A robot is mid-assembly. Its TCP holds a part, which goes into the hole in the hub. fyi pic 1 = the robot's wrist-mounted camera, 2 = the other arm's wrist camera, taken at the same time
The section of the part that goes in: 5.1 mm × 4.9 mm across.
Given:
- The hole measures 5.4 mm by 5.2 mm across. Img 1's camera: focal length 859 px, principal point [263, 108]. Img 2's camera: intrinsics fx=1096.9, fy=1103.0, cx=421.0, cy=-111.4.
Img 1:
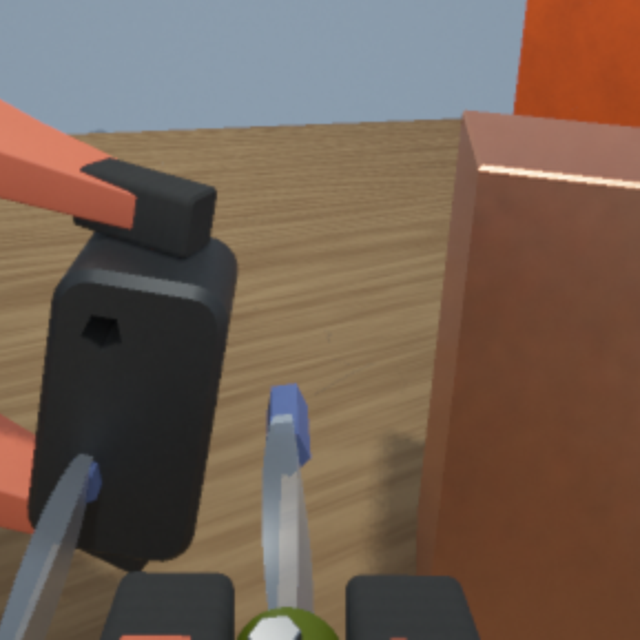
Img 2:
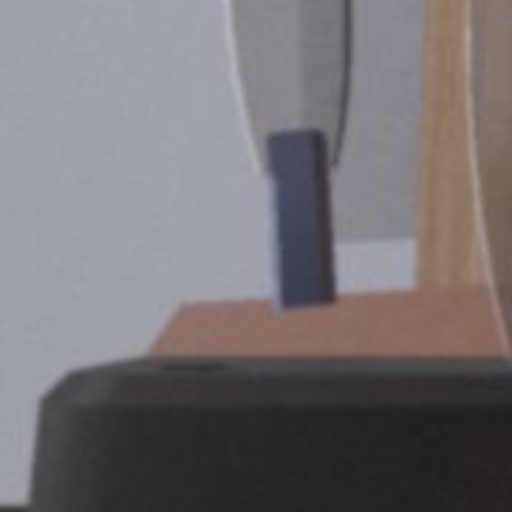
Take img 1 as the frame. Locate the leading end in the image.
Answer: [286, 400]
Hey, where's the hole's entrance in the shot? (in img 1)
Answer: [102, 333]
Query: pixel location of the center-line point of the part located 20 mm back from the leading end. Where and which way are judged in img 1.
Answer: [287, 486]
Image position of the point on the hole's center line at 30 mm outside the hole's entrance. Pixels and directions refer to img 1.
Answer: [31, 475]
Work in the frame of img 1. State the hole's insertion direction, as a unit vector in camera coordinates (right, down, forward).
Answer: [0.04, -0.19, 0.98]
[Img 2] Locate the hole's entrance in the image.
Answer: [200, 367]
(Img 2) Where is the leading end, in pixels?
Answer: [304, 307]
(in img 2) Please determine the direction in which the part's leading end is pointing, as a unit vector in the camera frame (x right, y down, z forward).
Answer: [0.09, 0.93, -0.35]
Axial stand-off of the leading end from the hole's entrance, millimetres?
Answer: 3.0 mm
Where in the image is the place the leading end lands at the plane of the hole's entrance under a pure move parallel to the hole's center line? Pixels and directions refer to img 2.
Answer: [303, 349]
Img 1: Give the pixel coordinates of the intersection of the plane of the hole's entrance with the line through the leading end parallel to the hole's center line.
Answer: [286, 388]
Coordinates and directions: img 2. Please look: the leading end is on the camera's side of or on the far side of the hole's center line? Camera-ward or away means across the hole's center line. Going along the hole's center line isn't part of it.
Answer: far side
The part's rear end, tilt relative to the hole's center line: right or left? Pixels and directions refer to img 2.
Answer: left
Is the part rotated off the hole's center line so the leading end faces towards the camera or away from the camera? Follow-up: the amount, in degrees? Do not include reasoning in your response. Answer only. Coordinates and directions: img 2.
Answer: 0.9° towards
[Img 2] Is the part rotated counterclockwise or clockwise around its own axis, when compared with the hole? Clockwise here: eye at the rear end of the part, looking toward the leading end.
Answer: counterclockwise
